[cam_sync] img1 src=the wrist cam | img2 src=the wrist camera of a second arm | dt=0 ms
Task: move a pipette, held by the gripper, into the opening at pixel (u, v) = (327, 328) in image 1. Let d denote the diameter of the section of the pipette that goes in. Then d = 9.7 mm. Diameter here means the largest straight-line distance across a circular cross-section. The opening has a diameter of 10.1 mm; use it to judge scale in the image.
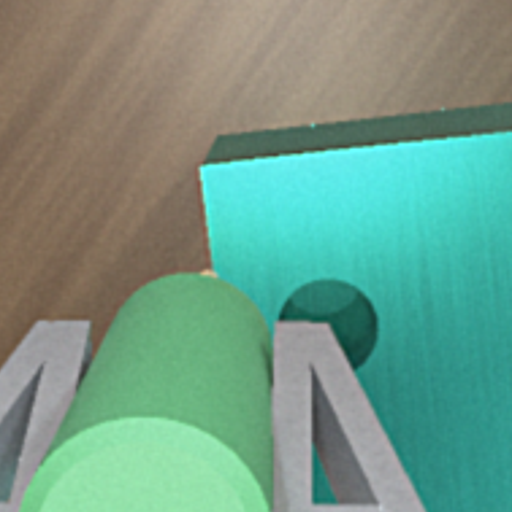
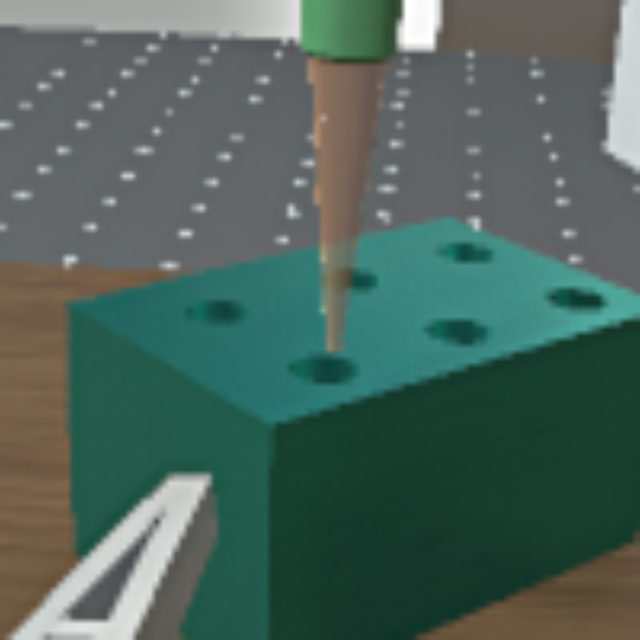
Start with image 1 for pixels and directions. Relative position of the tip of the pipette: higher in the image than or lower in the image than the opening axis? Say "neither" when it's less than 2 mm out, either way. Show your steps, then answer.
Tip at (207, 280), opening at (327, 328)
Gap along the axis ≈ 8.6 mm
Pushed straight in, it lands at (211, 267)
Its miss has a component of 60.7 px up in the image
Scale that way ≈ 9.85 px/mm
Offset = 60.7 / 9.85 = 6.2 mm
Final answer: Higher
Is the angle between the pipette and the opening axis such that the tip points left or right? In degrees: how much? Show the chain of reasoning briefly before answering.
Tip at (207, 280)
50 mm back along its center line: (183, 378)
If it were straight, that would be at (178, 382)
The difference has a component of 5.6 px right
At about 14.28 px/mm, that's 5.6 / 14.28 = 0.4 mm
Its rear end leans asin(0.4 / 50) = 0° that way
Final answer: 0°
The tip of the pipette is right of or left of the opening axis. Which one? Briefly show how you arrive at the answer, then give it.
Tip at (207, 280), opening at (327, 328)
Gap along the axis ≈ 8.6 mm
Pushed straight in, it lands at (211, 267)
Its miss has a component of 116.6 px left
Scale that way ≈ 10.02 px/mm
Offset = 116.6 / 10.02 = 11.6 mm
Final answer: Left
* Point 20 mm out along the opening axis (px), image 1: (332, 365)
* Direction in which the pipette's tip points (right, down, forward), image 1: [0.00, -0.15, 0.99]
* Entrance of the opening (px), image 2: (324, 369)
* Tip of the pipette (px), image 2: (334, 349)
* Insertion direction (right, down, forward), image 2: [-0.11, 0.89, 0.43]
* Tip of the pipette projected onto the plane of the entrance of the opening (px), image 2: (331, 407)
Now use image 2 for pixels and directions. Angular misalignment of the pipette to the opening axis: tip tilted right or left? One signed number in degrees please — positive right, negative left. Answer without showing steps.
1
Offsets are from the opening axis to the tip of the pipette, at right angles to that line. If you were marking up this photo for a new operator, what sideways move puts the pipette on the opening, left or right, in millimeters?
Left, 1.3 mm
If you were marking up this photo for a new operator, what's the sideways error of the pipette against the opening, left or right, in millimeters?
Right, 1.3 mm
